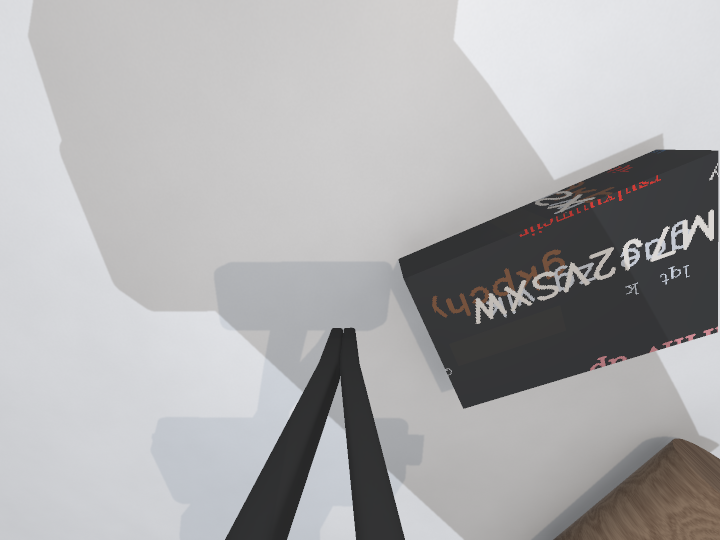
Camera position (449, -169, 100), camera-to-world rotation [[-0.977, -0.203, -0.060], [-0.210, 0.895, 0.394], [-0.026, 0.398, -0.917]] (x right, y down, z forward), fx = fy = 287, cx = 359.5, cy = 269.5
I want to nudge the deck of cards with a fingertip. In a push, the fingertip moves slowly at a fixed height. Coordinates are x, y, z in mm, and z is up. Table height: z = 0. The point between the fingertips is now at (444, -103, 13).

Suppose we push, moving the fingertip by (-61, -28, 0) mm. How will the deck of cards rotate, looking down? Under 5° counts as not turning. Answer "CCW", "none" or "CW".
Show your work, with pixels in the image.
The push goes from (343, 338) to (533, 306).
In the image, it goes mostly right.
The center of mass is at (549, 293). Projected to the push's height, it's at (557, 300).
The push's line passes through the center of mass.
Pushing right, through the center of mass, slides it with almost no turn.
Answer: none

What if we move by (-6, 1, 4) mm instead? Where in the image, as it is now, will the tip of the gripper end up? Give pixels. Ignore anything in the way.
(358, 349)
